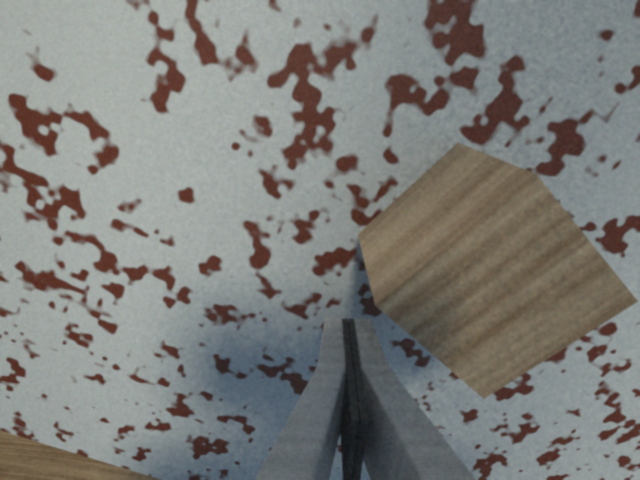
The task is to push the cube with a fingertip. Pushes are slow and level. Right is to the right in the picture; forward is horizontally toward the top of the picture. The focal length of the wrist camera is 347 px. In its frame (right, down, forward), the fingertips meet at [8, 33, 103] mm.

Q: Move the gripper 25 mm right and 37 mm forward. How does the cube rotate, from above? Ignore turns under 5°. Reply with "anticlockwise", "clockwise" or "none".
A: clockwise

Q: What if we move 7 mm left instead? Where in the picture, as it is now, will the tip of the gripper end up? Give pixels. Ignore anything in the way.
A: [322, 351]
